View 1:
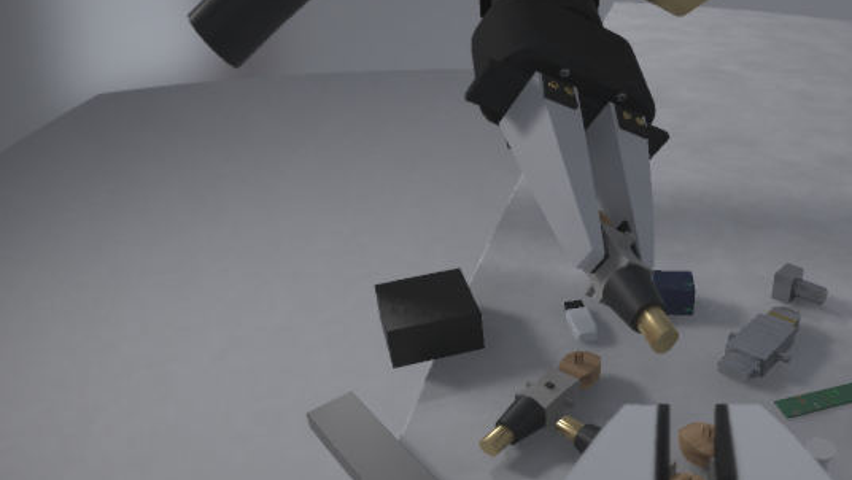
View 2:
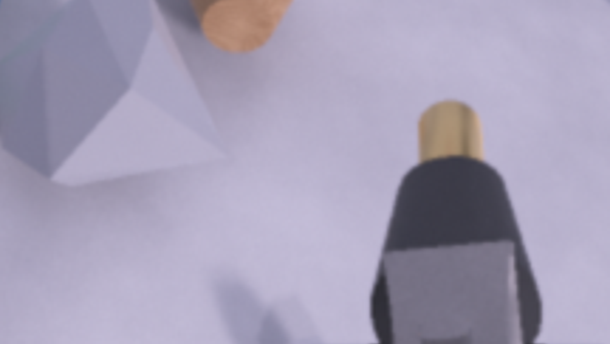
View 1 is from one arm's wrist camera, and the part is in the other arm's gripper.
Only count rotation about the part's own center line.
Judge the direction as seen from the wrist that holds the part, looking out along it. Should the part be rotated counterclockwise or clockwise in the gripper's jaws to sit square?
Clockwise
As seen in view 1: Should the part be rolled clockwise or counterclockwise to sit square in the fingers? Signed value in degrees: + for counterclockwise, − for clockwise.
7
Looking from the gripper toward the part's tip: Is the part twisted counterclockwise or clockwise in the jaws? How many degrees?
Counterclockwise, 7°
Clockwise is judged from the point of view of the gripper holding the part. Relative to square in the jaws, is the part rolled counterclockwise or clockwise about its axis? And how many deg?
Counterclockwise, 7°
